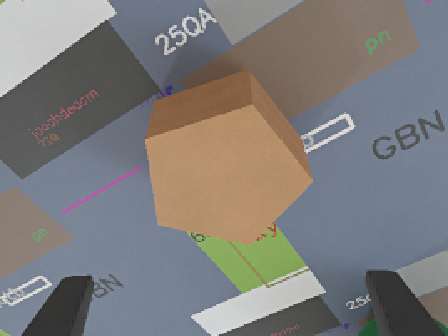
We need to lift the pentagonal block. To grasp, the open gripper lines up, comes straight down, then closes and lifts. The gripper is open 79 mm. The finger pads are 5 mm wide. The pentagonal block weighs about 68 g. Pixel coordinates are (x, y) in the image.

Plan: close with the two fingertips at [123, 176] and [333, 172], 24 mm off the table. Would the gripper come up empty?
No
